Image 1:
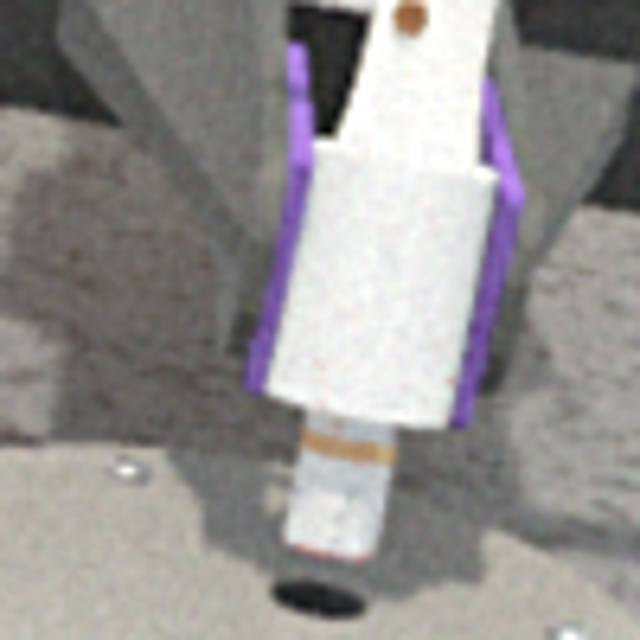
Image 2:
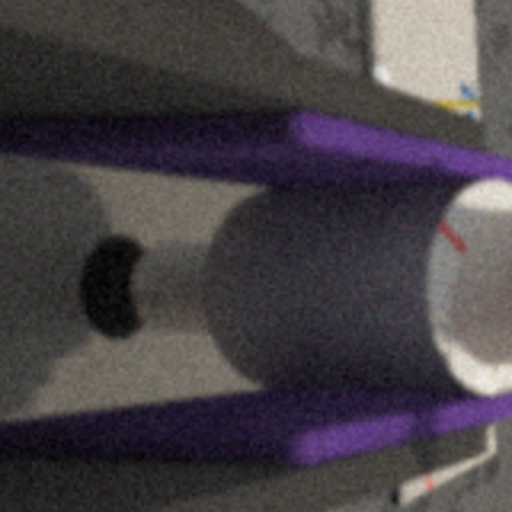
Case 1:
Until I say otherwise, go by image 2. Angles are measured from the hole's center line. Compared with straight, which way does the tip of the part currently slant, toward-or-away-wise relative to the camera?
Away from the camera

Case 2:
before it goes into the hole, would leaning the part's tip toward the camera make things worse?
no

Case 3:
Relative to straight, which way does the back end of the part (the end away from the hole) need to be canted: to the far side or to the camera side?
Far side
